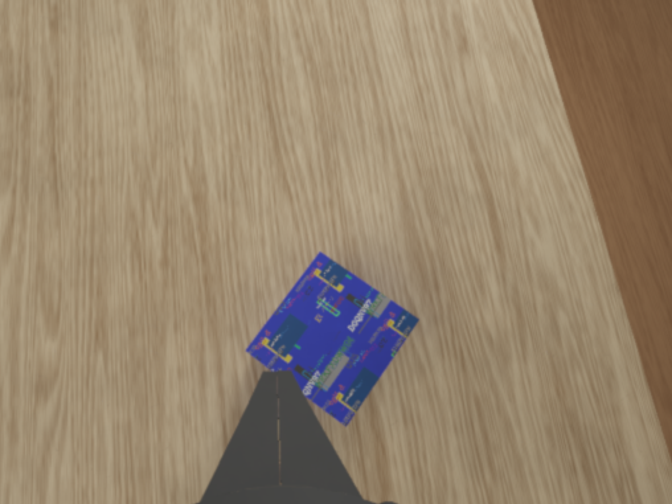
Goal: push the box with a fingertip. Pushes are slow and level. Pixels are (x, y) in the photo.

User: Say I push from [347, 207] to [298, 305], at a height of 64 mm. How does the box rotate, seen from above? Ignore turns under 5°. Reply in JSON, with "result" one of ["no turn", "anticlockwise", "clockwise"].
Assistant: {"result": "anticlockwise"}
